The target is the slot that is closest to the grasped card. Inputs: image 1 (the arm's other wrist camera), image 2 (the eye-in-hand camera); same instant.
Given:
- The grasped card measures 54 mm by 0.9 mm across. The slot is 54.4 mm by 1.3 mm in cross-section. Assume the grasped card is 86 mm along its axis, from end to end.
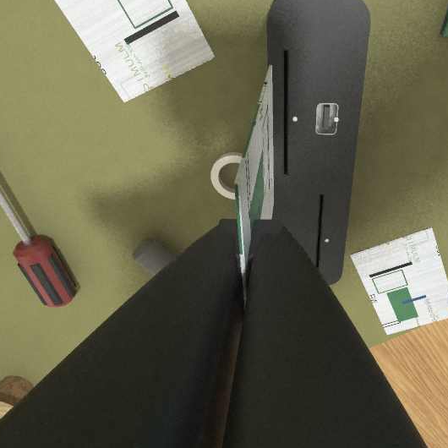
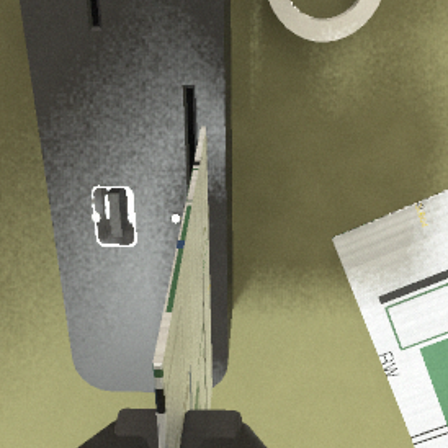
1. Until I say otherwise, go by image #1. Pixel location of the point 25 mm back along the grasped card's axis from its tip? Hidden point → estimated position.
(267, 168)
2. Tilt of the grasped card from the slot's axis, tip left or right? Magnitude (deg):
1° right
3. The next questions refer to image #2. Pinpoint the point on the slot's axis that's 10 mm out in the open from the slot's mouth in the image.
(190, 234)
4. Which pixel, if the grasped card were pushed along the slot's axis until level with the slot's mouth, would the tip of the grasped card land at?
(214, 222)
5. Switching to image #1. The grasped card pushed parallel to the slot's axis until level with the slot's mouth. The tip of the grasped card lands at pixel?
(274, 116)
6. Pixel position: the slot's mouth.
(285, 118)
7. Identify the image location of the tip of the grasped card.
(272, 139)
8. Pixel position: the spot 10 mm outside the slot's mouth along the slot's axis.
(285, 126)
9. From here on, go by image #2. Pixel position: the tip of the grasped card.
(207, 268)
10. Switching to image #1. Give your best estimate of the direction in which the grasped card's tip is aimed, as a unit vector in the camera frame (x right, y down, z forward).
[0.03, -0.59, 0.81]
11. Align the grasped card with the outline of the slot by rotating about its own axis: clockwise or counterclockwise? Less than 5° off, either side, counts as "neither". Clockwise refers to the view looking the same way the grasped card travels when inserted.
neither
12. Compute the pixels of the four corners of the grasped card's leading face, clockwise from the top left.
(269, 68), (272, 69), (273, 197), (271, 197)
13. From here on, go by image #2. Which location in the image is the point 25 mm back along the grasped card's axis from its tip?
(200, 325)
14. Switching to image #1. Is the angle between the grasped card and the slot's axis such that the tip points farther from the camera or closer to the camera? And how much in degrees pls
0°
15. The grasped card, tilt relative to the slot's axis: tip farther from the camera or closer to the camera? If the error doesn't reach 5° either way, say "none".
none
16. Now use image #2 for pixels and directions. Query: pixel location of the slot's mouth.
(193, 218)
